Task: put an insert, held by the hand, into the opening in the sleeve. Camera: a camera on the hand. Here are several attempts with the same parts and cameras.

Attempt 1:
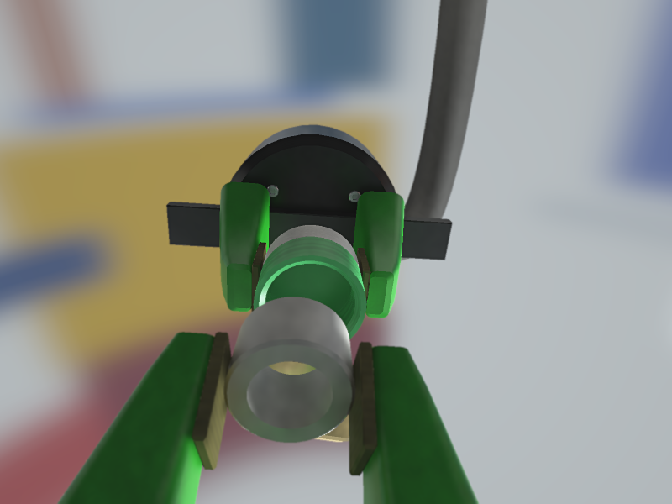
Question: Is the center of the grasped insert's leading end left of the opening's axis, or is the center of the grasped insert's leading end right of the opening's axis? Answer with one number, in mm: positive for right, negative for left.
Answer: -3.5
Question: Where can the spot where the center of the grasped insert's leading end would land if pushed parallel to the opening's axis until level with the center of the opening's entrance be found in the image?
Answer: x=298, y=295

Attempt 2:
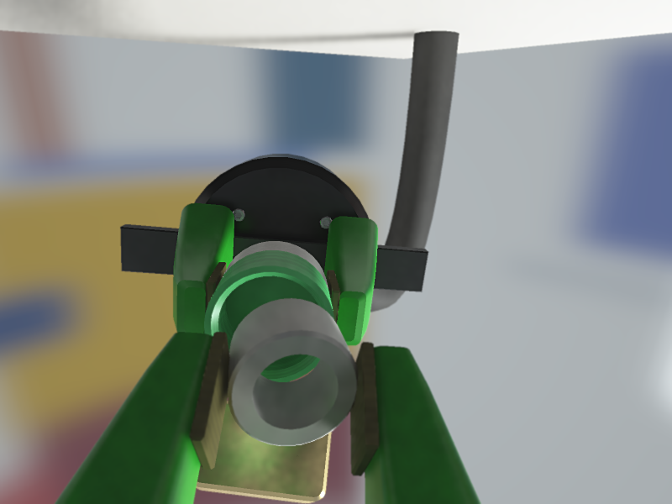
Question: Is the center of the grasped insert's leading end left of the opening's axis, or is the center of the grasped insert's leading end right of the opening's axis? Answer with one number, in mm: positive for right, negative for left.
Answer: 4.2
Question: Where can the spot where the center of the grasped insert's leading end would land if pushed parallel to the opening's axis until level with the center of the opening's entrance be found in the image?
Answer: x=287, y=331

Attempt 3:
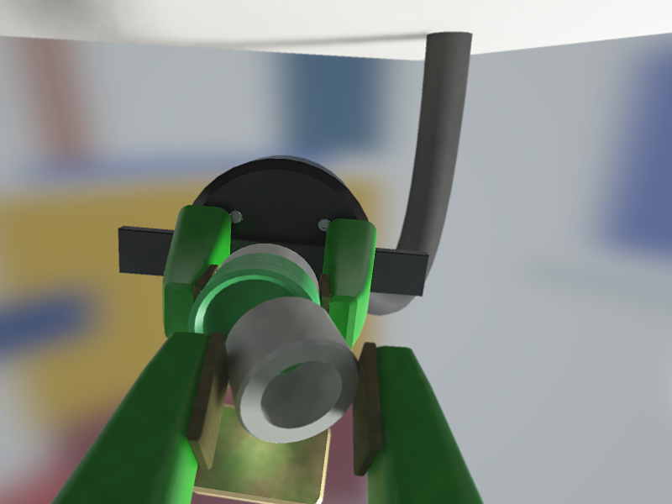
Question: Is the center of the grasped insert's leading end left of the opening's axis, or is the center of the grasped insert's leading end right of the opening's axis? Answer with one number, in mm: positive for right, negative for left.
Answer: 6.4
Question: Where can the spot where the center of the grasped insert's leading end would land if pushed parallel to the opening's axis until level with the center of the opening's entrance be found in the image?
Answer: x=283, y=331

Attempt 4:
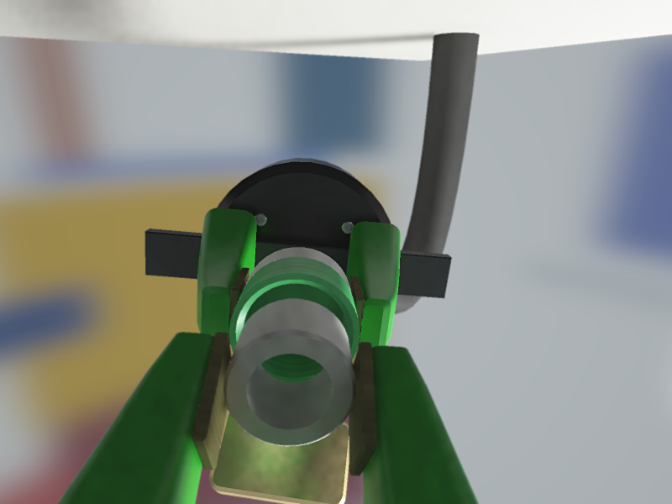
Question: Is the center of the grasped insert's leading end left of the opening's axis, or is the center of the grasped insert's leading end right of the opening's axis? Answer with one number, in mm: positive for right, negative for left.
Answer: 0.0
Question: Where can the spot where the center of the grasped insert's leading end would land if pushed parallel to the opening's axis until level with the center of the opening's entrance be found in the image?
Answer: x=295, y=335

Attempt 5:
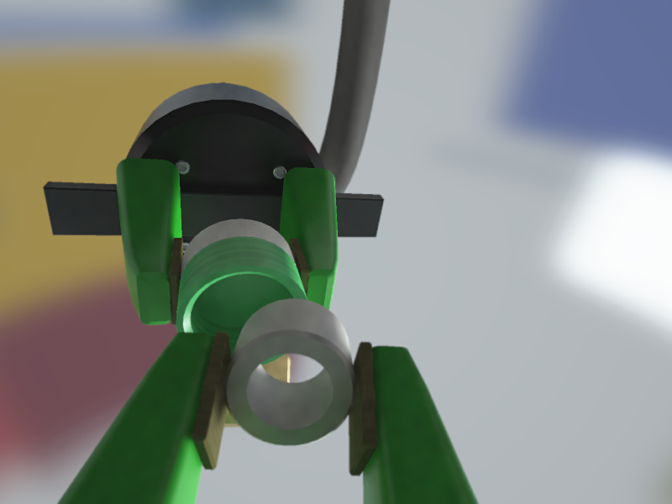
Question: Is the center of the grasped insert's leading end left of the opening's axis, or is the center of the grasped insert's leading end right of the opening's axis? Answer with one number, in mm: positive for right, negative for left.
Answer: 9.5
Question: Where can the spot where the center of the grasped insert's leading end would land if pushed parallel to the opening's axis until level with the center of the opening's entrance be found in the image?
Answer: x=285, y=316

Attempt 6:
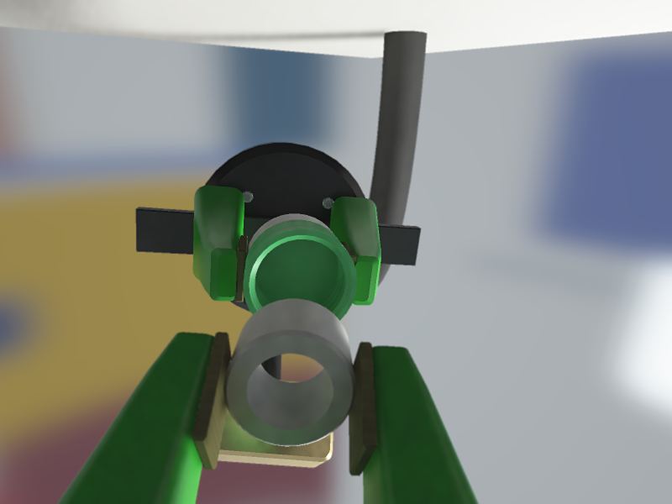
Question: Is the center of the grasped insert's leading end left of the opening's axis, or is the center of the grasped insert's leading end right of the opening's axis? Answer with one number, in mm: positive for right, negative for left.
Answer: -5.2
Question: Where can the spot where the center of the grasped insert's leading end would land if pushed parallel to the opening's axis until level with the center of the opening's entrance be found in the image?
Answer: x=287, y=308
